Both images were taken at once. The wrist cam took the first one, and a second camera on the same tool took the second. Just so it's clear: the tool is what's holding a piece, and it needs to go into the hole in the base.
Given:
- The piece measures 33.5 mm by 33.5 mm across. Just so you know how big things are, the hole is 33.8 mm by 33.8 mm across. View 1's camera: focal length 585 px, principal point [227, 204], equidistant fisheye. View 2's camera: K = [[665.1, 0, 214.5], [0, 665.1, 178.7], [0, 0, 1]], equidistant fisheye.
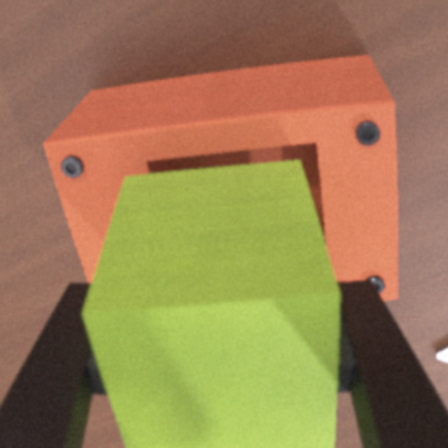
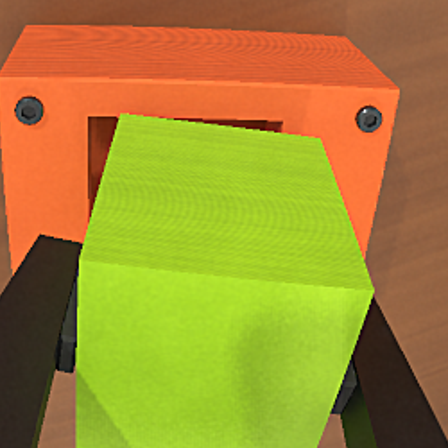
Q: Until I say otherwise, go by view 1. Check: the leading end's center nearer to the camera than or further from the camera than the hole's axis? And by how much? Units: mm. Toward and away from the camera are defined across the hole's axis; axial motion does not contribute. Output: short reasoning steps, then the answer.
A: View 1: leading end at [220, 242], hole at [242, 225]
View 2: leading end at [207, 211], hole at [181, 204]
Let g be the gap along the axis, d the offset away from view 1's camera, and s the offset to the right in view 1
s ≈ -3.9 mm
In view 1 it looks 4.0 mm out along the axis: 0.53 g + 0.85 d + 0.03 s = 4.0
In view 2 it looks 2.1 mm out along the axis: 0.51 g - 0.77 d - 0.38 s = 2.1
Solving: g = 4.4 mm, d = 2.1 mm
Final answer: 2.1 mm further
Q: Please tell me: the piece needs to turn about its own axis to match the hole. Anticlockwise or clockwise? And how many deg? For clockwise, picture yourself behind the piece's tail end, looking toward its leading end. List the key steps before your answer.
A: Across its leading end, its midline runs from [139, 249] to [303, 235]
Matched to the hole, that would run from [140, 254] to [302, 230]
So it's rolled about 4° clockwise
Final answer: 4° anticlockwise
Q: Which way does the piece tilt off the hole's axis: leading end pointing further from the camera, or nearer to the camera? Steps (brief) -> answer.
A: If it were straight, the piece would be seen about 34° from end-on
It's seen about 32° from end-on
Its tail end leans 34 - 32 = 2° nearer to the camera, so its leading end points further from the camera
Final answer: Further
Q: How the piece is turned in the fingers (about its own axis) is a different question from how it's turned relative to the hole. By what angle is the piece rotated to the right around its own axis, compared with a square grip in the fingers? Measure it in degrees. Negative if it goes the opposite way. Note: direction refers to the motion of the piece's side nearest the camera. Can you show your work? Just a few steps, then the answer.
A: Across its leading end, its midline runs from [139, 249] to [303, 235]
Square in the fingers, that would run from [138, 243] to [302, 242]
So it's rolled about 5° to the left
Final answer: -5
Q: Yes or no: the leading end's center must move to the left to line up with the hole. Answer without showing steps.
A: No
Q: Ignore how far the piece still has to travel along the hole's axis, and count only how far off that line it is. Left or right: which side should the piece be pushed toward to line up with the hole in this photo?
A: right
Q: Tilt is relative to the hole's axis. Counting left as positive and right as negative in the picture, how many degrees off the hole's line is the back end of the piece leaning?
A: -6°
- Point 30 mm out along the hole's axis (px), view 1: [230, 320]
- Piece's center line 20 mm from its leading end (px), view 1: [221, 303]
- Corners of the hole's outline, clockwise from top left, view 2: [87, 116], [283, 120], [261, 277], [90, 278]
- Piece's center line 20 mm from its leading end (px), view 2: [208, 280]
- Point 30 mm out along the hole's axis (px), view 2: [196, 308]
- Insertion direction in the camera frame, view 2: [-0.12, -0.47, 0.87]
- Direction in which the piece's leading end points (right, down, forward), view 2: [-0.01, -0.47, 0.88]
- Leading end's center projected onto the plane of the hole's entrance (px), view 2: [205, 199]
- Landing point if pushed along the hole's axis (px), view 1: [222, 231]
